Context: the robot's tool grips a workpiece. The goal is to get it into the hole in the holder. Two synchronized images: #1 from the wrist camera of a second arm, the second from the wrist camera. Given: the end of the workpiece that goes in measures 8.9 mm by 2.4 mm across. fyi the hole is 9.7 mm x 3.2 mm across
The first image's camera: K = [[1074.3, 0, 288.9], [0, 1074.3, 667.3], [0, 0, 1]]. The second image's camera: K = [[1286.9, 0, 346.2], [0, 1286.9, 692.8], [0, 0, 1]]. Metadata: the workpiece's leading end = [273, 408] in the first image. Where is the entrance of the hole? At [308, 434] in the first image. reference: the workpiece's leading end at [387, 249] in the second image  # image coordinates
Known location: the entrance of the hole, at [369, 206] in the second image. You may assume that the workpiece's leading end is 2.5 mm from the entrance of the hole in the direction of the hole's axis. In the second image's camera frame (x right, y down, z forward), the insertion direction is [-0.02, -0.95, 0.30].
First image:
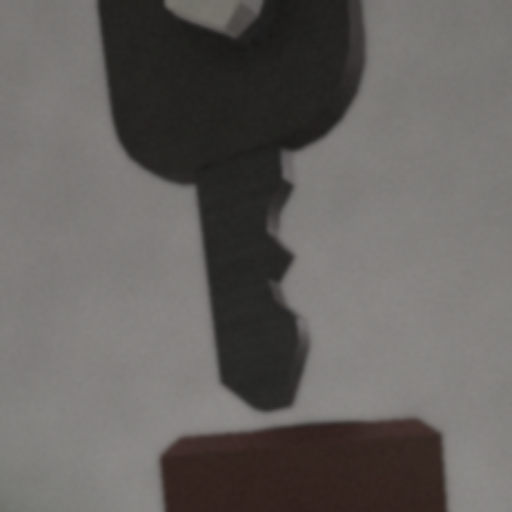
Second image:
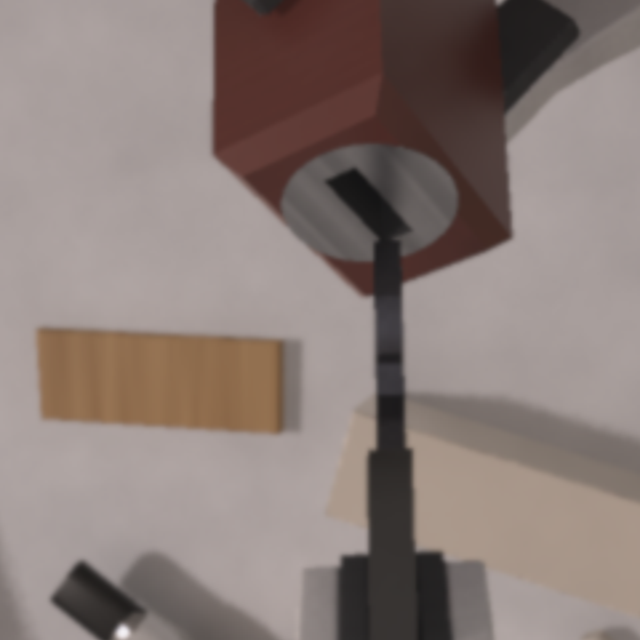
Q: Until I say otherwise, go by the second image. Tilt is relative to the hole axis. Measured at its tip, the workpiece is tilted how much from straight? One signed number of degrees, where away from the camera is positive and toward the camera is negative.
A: -3°
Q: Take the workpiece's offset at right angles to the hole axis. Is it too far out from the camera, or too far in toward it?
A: Too far out from the camera, 2.6 mm.
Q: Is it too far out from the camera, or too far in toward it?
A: Too far out from the camera, 2.6 mm.
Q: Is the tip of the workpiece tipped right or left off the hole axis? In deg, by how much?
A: Right, 1°
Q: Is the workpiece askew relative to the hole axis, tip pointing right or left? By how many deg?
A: Right, 1°
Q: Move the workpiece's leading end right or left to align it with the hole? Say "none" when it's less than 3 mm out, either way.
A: none
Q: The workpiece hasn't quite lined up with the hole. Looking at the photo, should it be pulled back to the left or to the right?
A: It should be pulled back to the left.
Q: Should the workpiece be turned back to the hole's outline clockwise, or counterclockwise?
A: counterclockwise
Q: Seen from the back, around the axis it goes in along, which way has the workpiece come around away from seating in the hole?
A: Clockwise
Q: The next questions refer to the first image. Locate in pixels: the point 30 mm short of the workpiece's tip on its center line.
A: [231, 63]
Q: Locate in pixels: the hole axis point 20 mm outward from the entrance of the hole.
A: [290, 202]
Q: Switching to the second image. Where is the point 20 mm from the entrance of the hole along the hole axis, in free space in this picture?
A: [376, 416]
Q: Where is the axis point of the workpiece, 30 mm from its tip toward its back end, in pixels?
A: [394, 579]
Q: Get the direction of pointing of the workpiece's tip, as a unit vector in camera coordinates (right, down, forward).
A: [-0.01, -0.97, 0.25]
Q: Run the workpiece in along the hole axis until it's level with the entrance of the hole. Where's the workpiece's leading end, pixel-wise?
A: [386, 224]
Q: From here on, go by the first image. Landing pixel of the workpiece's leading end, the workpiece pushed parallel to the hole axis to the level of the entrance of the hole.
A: [276, 437]
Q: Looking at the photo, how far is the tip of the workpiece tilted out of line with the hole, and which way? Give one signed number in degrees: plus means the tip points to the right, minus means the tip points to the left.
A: 2°
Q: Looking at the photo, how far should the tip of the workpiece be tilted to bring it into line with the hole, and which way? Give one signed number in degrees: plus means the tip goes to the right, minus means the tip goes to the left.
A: -2°
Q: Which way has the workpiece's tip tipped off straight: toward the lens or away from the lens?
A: Toward the lens, by 2°.
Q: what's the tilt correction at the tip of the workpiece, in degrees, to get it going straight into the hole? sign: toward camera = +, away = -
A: -2°
